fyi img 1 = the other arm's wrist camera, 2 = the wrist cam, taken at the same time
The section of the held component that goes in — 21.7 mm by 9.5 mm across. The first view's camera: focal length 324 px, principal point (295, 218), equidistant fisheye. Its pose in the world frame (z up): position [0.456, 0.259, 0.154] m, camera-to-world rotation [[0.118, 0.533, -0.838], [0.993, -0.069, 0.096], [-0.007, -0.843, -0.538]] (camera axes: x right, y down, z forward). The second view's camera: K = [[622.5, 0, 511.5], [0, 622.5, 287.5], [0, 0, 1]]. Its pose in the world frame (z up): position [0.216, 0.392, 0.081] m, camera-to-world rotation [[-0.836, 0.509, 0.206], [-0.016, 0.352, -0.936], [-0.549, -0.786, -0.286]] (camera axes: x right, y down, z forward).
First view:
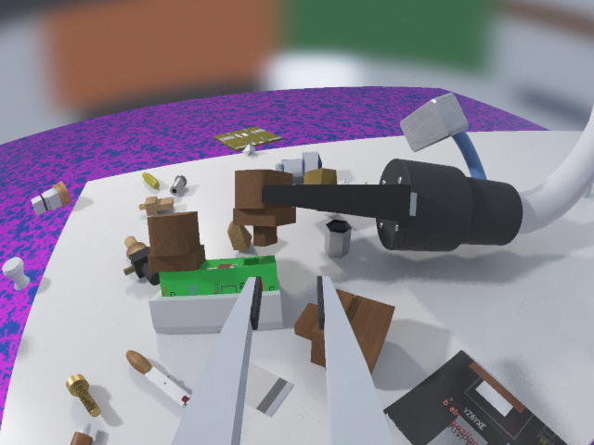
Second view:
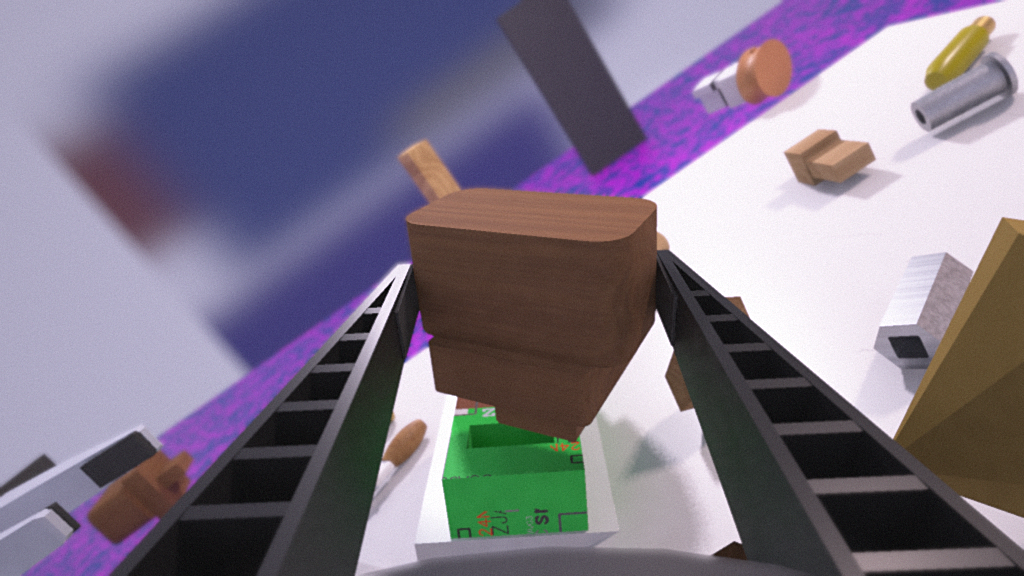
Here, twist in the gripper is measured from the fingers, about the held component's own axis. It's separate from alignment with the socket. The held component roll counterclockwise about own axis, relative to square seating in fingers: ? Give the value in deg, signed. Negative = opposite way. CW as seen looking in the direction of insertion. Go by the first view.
-27
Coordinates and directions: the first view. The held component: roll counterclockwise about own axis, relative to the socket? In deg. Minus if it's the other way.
-27
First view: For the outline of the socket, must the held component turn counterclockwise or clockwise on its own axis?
Counterclockwise
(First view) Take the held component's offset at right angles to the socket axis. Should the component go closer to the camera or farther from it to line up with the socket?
Closer
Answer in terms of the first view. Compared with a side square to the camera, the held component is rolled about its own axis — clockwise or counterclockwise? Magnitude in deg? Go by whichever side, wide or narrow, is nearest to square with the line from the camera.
27° clockwise
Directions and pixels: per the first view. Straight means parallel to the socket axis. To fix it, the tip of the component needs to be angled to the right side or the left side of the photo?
It needs to be angled to the right side.
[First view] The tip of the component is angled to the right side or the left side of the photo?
It is angled to the left side.
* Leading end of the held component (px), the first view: (265, 244)
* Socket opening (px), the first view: (251, 261)
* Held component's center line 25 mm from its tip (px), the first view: (265, 211)
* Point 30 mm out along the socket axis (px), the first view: (248, 221)
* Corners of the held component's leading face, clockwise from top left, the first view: (254, 246), (266, 242), (276, 243), (264, 246)
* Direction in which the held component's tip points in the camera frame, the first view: [0.00, 1.00, 0.06]
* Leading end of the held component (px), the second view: (543, 421)
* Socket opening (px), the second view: (510, 433)
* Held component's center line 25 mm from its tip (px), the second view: (537, 333)
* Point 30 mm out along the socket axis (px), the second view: (499, 333)
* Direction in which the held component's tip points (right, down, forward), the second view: [0.08, 0.91, 0.41]
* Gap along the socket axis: 10.4 mm
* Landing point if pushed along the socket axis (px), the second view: (546, 456)
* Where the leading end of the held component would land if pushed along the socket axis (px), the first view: (266, 257)
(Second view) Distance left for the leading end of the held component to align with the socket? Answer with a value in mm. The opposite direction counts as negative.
8.9
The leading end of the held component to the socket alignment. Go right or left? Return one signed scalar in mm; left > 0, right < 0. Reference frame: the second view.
8.9
